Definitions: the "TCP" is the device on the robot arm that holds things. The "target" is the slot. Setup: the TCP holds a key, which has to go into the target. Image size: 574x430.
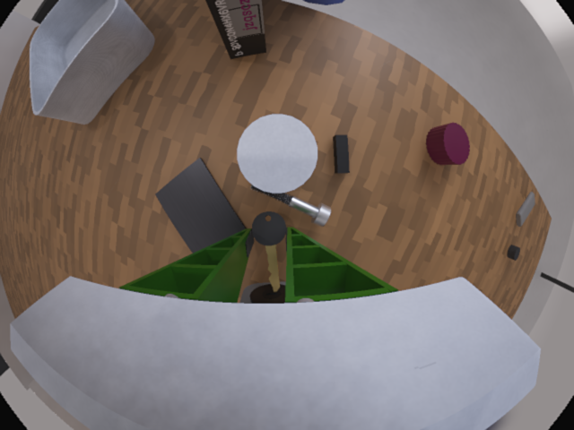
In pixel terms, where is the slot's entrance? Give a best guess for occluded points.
(271, 293)

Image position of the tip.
(275, 291)

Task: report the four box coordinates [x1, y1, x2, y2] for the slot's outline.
[266, 292, 277, 295]

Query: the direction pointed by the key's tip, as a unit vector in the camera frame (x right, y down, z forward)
[0.09, 0.99, -0.08]

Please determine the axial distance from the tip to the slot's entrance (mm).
2

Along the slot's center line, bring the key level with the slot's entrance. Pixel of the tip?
(275, 293)

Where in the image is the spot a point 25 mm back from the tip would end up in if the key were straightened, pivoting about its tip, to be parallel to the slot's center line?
(272, 257)

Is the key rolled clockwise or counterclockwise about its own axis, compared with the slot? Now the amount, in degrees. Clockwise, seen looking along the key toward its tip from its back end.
Can't tell exactly from this view: somewhere between 30 degrees clockwise and 16 degrees counterclockwise. A closer look or another angle would help.

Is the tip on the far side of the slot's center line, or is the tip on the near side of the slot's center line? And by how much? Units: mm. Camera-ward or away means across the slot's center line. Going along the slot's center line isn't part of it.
0 mm

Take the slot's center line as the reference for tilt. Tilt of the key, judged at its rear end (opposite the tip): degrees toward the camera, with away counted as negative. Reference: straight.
-14°

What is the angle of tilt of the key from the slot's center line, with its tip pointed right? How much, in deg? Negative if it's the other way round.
1
